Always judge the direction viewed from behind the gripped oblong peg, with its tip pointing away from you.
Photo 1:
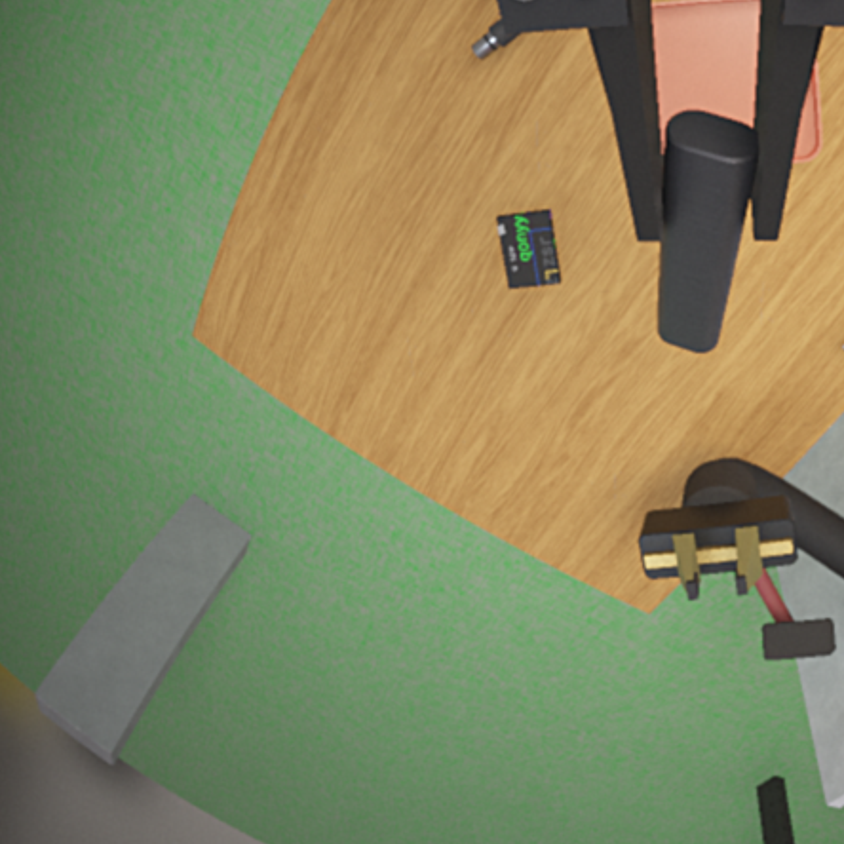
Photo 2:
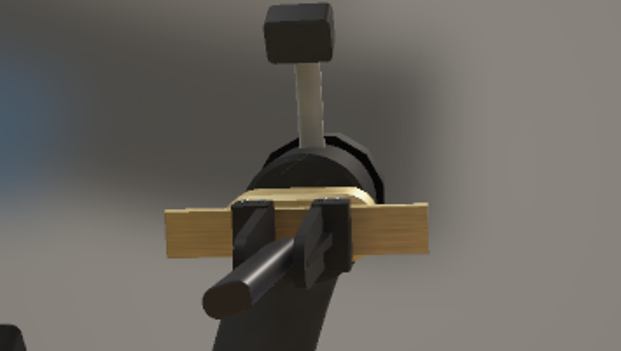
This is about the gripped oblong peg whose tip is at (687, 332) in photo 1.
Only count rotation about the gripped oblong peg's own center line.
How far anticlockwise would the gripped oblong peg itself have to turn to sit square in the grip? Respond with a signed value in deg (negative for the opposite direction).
19
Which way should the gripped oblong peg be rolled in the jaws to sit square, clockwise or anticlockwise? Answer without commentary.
Anticlockwise
